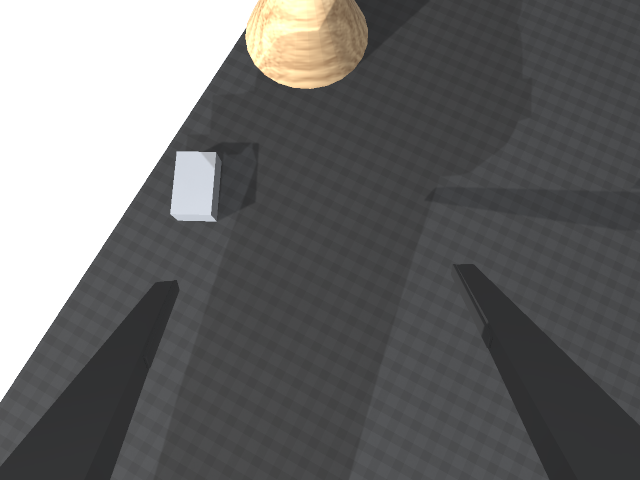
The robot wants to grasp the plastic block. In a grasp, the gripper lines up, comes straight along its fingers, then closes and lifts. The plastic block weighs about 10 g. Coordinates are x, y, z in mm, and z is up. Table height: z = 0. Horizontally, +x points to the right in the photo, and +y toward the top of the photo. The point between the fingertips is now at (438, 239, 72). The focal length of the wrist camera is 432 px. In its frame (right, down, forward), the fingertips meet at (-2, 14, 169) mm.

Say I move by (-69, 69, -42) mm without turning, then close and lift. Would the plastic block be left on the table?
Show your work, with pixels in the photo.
Open fingertips: (81, 163) and (286, 152)
Their height above the table: 30 mm
Way in: clear.
Between the pads: nothing. They close 20 mm to the side of it.
Answer: Yes

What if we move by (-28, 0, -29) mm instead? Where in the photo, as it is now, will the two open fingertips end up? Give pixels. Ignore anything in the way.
(137, 292) and (371, 279)

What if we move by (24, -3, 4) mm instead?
(237, 290) and (516, 274)

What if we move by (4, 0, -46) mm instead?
(216, 296) and (431, 283)

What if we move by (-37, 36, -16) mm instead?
(113, 208) and (352, 195)

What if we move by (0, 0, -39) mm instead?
(204, 294) and (427, 281)

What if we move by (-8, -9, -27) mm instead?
(179, 311) and (418, 297)
